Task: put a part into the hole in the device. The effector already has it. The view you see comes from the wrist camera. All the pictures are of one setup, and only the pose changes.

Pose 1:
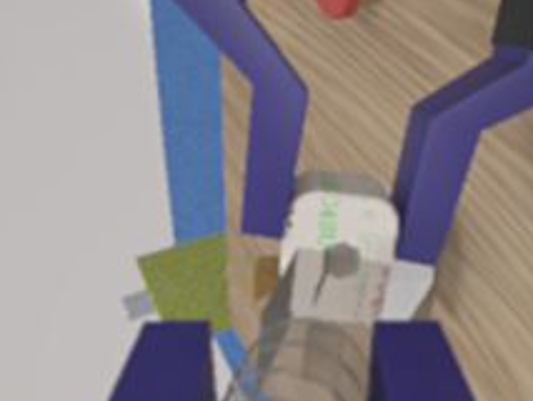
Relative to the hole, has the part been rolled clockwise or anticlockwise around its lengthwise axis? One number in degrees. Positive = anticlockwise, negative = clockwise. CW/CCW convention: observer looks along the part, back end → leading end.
-1
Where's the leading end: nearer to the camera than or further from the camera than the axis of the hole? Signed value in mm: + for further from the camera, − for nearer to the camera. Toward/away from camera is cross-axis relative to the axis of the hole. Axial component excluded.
-3.0
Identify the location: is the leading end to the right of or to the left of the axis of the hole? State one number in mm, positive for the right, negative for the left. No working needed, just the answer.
1.1
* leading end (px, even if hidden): (348, 267)

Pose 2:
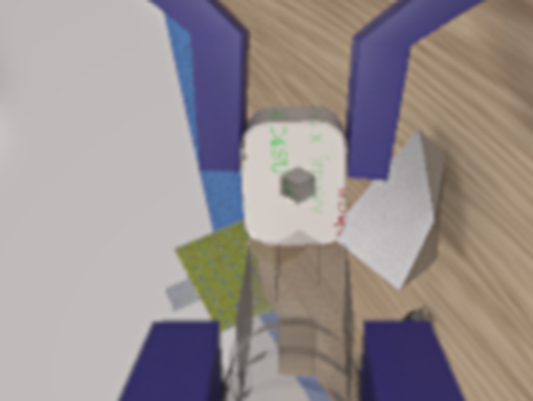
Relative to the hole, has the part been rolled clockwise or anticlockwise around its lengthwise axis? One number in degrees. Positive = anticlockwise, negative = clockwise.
-2
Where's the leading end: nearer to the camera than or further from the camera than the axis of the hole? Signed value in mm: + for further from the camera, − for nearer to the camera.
4.7
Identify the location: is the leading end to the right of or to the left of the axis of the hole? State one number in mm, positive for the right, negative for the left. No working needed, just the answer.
0.2
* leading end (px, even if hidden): (299, 250)
